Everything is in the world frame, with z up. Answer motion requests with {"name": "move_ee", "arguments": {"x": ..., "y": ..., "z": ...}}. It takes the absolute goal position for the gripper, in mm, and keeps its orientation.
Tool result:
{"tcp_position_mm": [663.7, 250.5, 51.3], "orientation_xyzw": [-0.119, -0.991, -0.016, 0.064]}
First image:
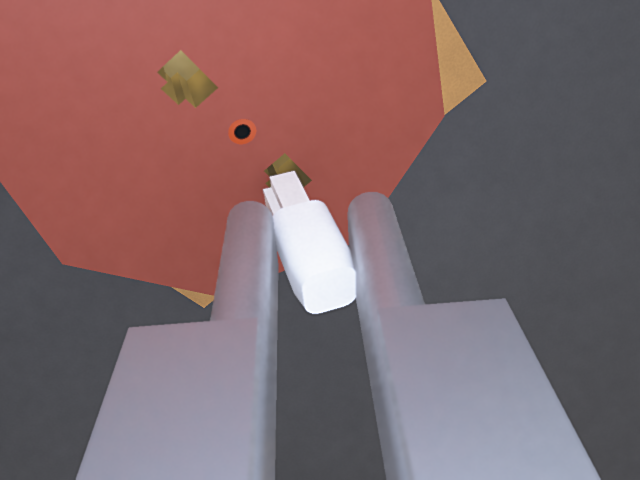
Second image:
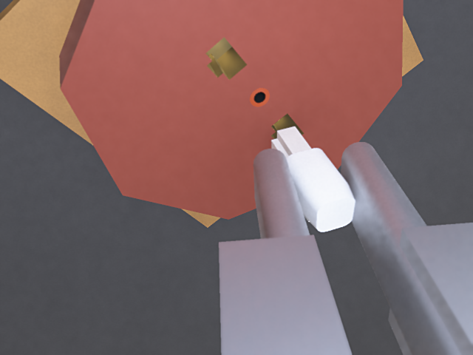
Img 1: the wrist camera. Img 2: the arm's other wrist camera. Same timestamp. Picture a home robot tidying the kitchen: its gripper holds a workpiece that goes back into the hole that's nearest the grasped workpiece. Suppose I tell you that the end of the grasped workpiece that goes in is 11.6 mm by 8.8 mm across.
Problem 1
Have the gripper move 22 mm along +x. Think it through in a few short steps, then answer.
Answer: Now at [663.7, 250.5, 51.3]
Move by [22.0, 0.0, 0.0]
x: 663.7 + 22.0 = 685.7
y: 250.5 + 0.0 = 250.5
z: 51.3 + 0.0 = 51.3
Final answer: {"name": "move_ee", "arguments": {"x": 685.7, "y": 250.5, "z": 51.3}}
